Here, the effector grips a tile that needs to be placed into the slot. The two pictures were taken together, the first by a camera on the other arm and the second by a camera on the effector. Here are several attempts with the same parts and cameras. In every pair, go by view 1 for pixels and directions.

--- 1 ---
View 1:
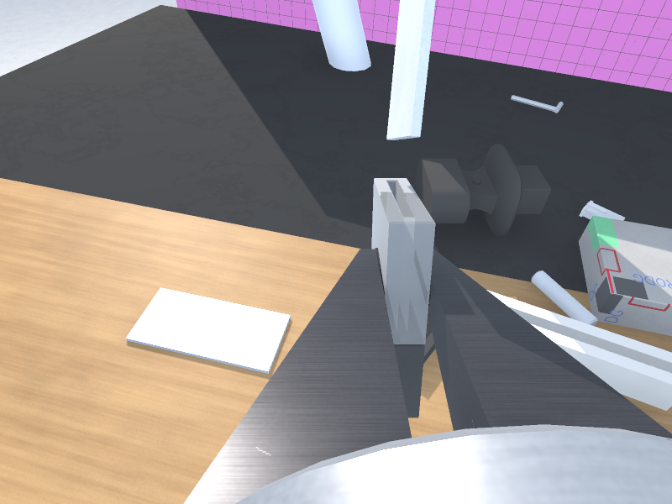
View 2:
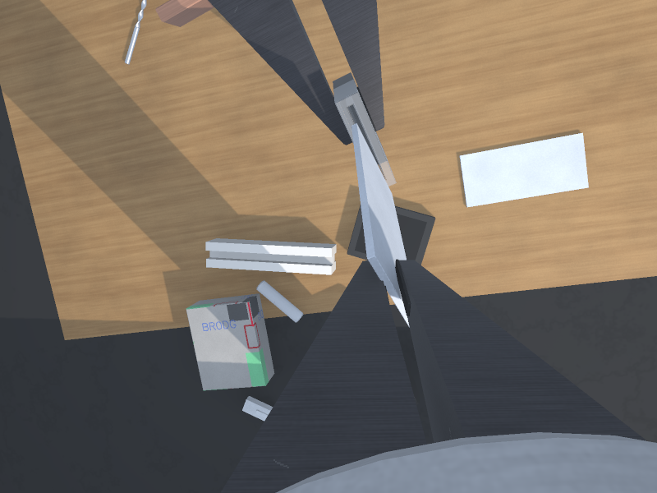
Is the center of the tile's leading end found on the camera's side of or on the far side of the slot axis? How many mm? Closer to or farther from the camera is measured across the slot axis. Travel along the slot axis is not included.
far side, 3 mm

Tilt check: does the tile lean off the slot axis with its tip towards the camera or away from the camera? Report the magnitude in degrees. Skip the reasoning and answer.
towards, 10°

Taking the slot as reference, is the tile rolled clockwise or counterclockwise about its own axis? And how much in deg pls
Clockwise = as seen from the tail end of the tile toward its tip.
counterclockwise, 2°

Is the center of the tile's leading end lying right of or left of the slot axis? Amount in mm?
0 mm

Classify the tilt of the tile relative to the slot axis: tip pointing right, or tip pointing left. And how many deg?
left, 3°
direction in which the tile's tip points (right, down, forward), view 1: [-0.07, 0.97, 0.22]

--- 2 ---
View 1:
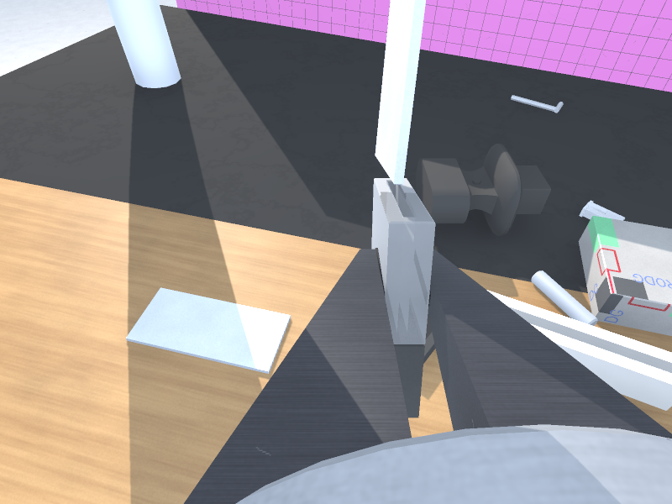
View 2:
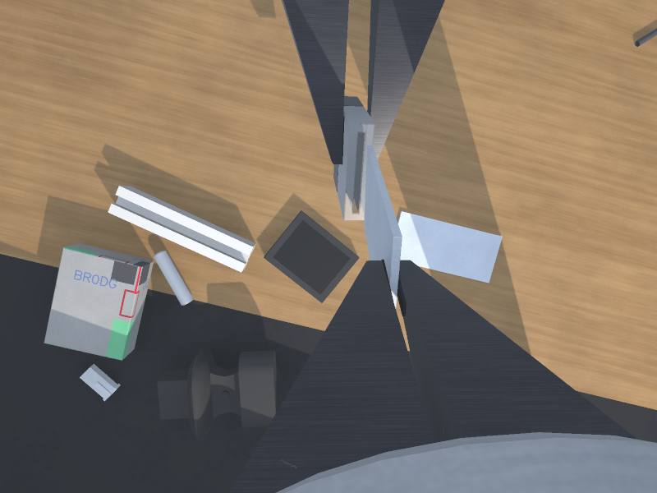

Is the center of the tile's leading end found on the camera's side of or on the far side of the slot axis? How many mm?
far side, 2 mm

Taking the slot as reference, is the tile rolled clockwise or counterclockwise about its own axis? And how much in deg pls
counterclockwise, 2°

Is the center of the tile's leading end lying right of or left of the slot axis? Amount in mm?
left, 4 mm

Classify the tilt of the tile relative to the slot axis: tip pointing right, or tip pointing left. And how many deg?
left, 4°
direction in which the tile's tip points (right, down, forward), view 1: [-0.07, 0.92, 0.38]

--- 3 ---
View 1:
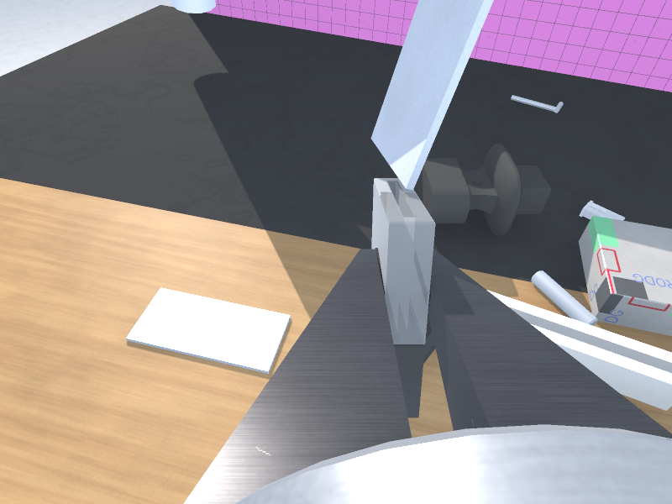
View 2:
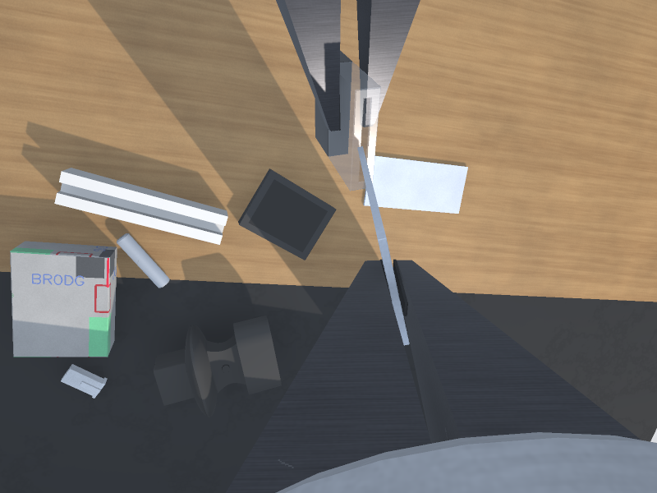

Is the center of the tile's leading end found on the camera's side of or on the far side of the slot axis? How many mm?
far side, 18 mm

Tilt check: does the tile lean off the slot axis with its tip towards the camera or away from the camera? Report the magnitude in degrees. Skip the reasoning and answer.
away, 8°

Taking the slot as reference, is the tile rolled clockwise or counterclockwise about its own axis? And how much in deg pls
counterclockwise, 13°

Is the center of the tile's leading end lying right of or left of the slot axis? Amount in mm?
left, 3 mm

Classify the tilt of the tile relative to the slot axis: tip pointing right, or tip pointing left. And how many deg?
left, 18°
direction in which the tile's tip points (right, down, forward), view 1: [-0.29, 0.81, 0.51]

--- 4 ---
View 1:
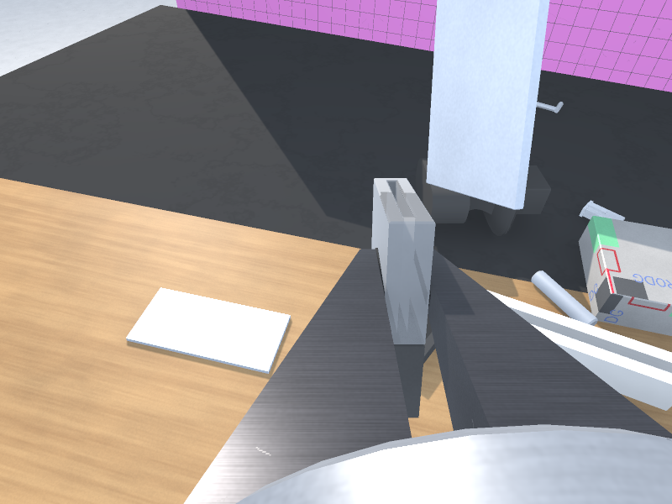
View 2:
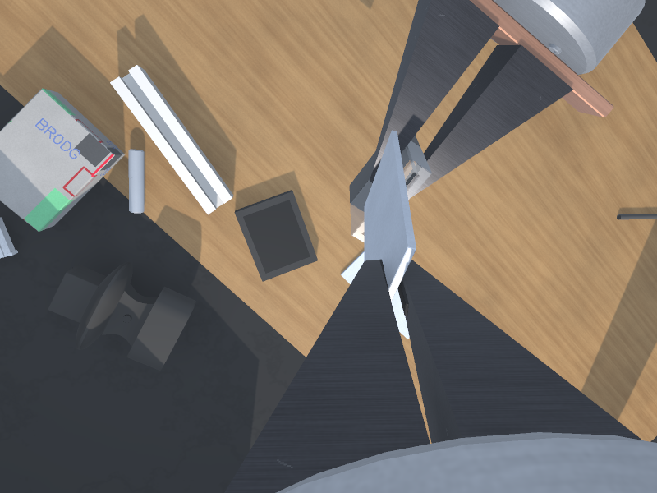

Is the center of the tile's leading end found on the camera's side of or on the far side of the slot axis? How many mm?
camera's side, 8 mm

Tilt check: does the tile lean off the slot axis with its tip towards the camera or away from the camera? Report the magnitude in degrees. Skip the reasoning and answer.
towards, 4°

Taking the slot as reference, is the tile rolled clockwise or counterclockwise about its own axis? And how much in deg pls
counterclockwise, 19°

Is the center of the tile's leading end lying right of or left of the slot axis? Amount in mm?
right, 17 mm

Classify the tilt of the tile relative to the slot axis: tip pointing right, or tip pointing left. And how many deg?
right, 1°
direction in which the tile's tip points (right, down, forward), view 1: [0.00, 0.95, 0.31]

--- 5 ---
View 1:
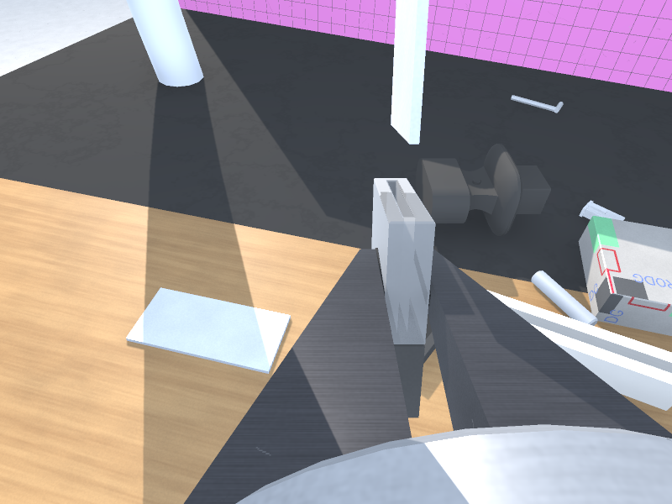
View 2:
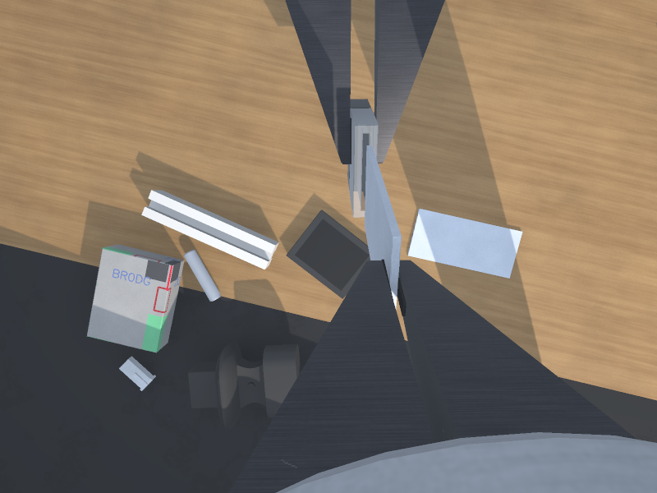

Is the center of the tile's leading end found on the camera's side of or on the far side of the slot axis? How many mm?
0 mm

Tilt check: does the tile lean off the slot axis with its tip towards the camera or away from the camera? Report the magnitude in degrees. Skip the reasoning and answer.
0°

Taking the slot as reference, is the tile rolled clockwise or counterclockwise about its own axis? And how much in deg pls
0°

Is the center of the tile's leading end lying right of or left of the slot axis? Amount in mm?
0 mm

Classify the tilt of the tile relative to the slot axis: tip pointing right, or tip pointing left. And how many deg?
0°
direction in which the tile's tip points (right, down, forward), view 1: [0.00, 0.93, 0.38]
